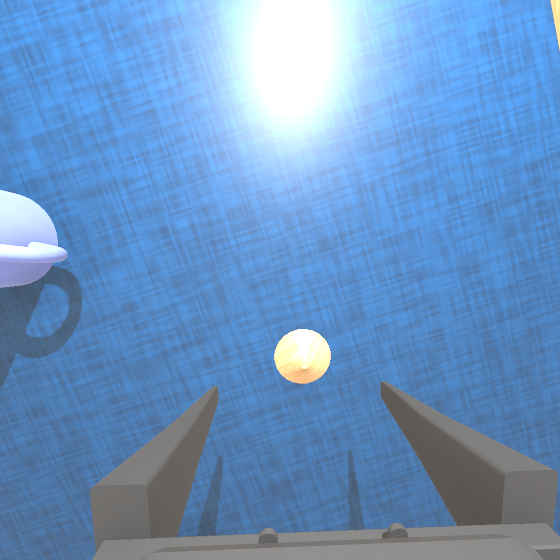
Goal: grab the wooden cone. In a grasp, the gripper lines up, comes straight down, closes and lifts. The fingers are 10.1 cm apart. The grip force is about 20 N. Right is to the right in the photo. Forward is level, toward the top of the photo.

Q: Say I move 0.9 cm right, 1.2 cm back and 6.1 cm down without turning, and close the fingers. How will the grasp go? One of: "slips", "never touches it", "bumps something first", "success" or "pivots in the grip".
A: slips
